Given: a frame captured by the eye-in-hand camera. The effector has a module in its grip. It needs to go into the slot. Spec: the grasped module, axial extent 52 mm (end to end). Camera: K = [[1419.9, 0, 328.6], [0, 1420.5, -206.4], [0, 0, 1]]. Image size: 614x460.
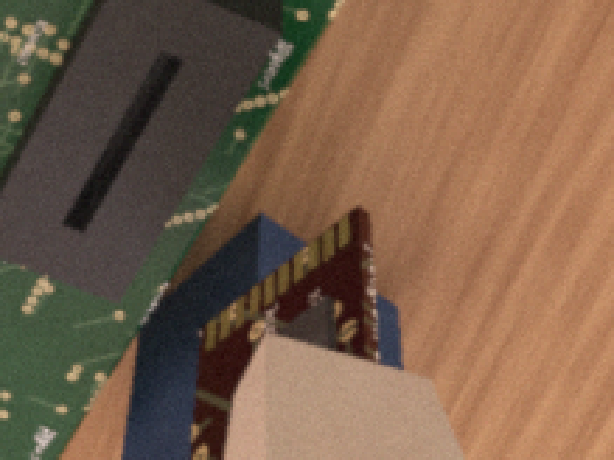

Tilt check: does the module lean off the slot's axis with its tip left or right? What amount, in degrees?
0 degrees
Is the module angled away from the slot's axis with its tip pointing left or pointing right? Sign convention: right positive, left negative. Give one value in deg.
0
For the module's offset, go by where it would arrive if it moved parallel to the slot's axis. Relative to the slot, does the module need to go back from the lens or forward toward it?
Forward toward the lens, 13.1 mm.
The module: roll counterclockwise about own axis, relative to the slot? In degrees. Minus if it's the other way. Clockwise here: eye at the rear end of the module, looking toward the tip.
-18
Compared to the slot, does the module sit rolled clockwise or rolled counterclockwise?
Clockwise
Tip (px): (284,270)
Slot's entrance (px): (121,145)
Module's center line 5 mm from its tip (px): (283,308)
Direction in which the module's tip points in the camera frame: [-0.02, -0.41, 0.91]
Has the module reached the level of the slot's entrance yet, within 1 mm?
Yes
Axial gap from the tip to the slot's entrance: 0.5 mm
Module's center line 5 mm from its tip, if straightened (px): (283,309)
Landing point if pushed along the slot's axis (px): (284,267)
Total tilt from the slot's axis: 0 degrees
